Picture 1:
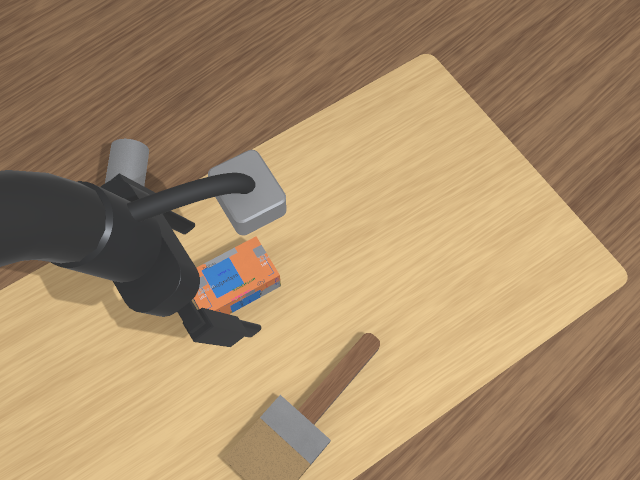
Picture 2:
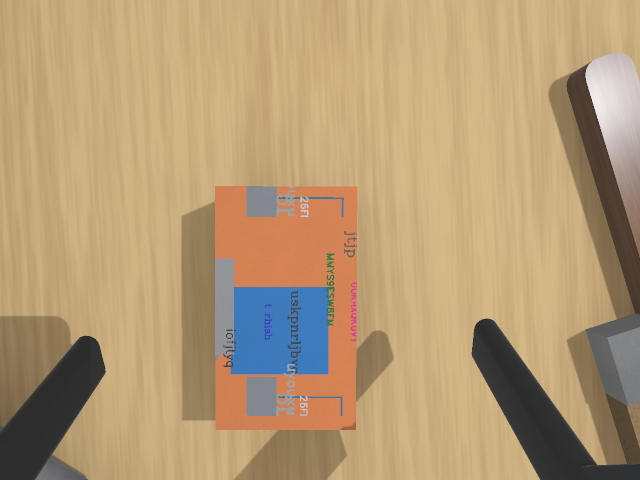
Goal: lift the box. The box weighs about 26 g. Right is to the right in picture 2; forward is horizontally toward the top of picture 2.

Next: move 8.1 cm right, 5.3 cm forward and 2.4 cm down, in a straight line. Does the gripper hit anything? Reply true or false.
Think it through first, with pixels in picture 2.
Path of the gripper's tip: [288, 346] to [525, 177]
Height above the table: 3.9 cm to 1.5 cm
After 3.9 cm, a finger hits the box at [216, 297].
Answer: true
